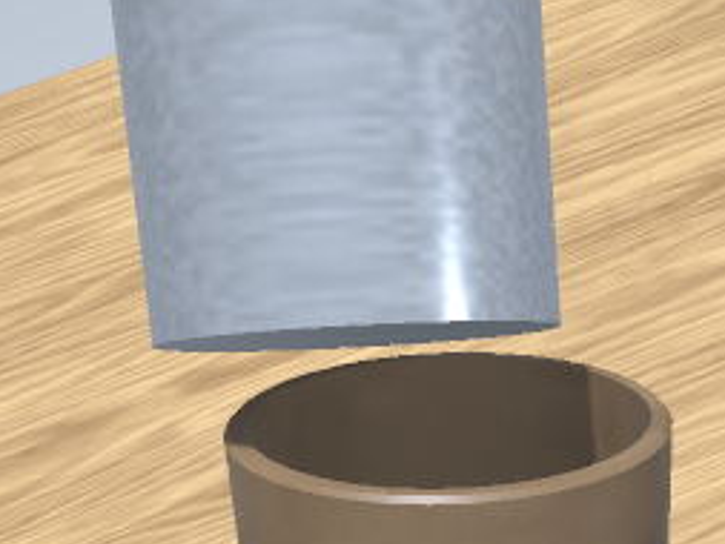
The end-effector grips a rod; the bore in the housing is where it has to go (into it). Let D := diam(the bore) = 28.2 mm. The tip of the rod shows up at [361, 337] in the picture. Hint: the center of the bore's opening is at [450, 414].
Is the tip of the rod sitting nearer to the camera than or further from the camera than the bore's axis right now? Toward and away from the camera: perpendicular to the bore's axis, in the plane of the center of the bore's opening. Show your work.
Tip at [361, 337], bore at [450, 414]
Gap along the axis ≈ 5.0 mm
Pushed straight in, it lands at [366, 408]
Its miss has a component of 9.7 px further from the camera
Scale that way ≈ 4.56 px/mm
Offset = 9.7 / 4.56 = 2.1 mm
So: Further

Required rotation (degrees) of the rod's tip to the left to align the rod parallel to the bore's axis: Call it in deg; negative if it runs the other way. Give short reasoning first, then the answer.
Tip at [361, 337]
10 mm back along its center line: [347, 185]
If it were straight, that would be at [348, 185]
The difference has a component of 2.7 px to the left
At about 15.23 px/mm, that's 2.7 / 15.23 = 0.2 mm
Its rear end leans asin(0.2 / 10) = 1° that way, so its tip points to the right
So: 1

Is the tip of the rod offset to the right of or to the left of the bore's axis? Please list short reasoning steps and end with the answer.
Tip at [361, 337], bore at [450, 414]
Gap along the axis ≈ 5.0 mm
Pushed straight in, it lands at [366, 408]
Its miss has a component of 83.1 px to the left
Scale that way ≈ 14.31 px/mm
Offset = 83.1 / 14.31 = 5.8 mm
So: Left

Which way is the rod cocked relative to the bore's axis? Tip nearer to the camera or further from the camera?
Nearer
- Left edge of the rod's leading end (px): [155, 349]
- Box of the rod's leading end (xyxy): [153, 320, 559, 351]
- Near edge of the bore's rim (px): [461, 488]
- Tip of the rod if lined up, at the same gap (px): [446, 343]
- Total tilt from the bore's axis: 18 deg
